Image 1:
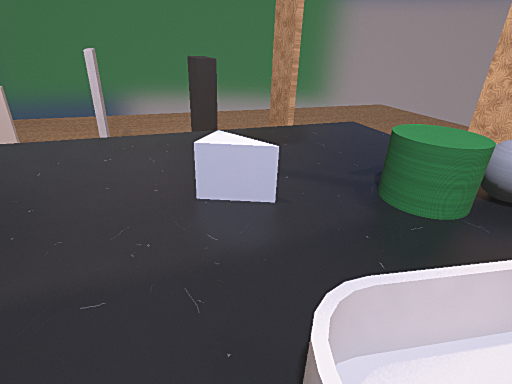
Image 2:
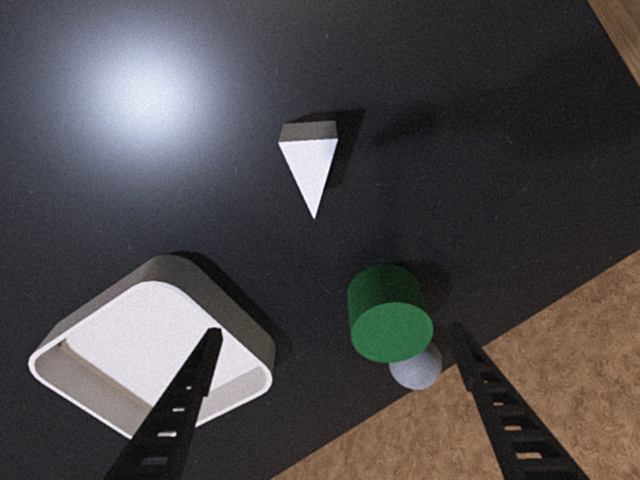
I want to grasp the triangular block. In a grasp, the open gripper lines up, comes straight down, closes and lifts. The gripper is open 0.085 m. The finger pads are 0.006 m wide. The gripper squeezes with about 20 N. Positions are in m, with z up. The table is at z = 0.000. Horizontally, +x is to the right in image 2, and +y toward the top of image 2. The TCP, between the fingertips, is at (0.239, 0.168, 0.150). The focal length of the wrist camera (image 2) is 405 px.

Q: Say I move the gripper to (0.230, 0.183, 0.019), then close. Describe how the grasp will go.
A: It's held firmly, and lifts cleanly.

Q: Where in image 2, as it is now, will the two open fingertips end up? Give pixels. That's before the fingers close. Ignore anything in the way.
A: (247, 170) and (381, 167)
